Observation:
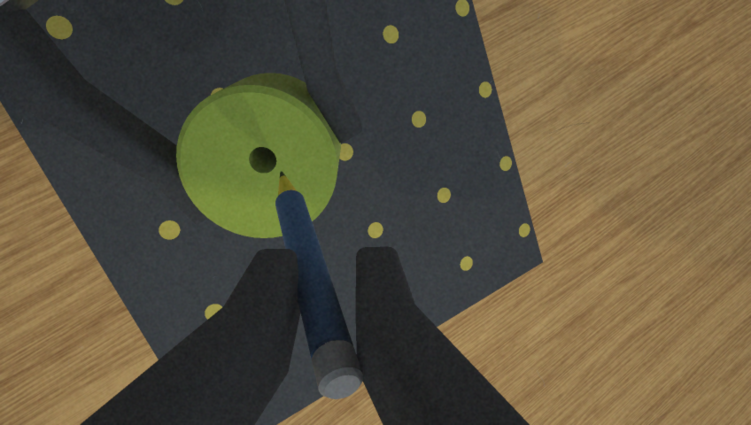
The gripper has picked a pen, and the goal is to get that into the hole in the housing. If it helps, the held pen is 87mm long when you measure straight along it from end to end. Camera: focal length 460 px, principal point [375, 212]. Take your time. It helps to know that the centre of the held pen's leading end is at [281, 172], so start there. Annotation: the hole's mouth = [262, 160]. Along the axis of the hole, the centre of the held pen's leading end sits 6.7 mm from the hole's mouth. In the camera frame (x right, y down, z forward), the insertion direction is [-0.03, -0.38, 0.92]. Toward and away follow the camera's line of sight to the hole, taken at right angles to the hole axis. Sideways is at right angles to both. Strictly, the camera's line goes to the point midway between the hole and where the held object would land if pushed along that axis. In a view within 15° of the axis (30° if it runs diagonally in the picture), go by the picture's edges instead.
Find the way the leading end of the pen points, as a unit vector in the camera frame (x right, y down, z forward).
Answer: [-0.30, -0.54, 0.79]
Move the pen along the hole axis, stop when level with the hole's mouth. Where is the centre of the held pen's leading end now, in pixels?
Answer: [284, 166]
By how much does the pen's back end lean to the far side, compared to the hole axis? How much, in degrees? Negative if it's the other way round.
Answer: 1
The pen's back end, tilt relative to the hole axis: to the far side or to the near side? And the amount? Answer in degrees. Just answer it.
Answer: 1° to the far side
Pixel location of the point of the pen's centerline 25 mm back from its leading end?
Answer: [292, 211]
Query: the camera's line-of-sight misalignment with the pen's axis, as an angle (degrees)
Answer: 29
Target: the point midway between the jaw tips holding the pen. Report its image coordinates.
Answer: [328, 283]
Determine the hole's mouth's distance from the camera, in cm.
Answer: 16.8 cm
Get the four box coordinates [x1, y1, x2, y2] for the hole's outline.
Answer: [248, 147, 276, 173]
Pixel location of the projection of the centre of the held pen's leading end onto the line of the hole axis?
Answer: [258, 165]
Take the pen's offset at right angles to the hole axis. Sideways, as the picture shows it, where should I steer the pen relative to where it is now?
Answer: Further left
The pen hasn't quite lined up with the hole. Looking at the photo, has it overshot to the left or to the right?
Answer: It has overshot to the right.
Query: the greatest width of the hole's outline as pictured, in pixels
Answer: 28
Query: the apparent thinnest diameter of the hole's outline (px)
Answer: 26
